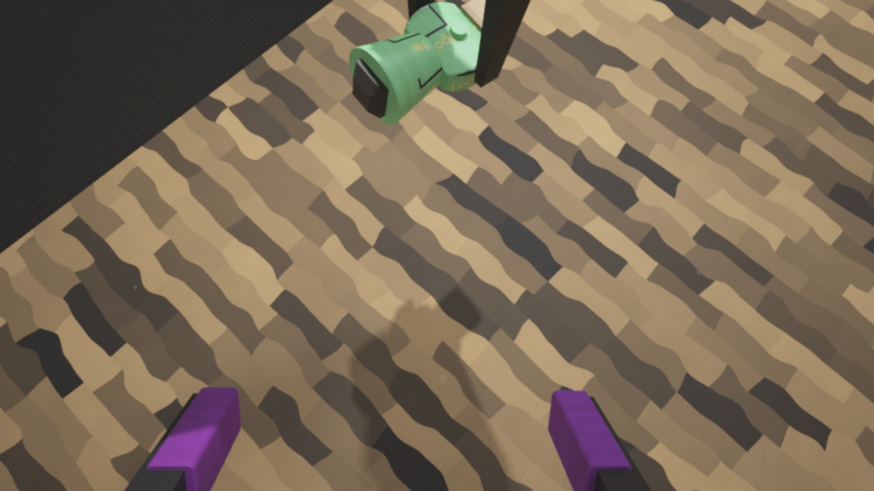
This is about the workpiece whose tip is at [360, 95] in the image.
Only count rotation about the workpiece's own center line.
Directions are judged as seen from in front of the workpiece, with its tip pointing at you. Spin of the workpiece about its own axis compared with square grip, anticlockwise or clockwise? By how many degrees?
7.3° clockwise
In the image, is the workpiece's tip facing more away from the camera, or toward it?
Toward
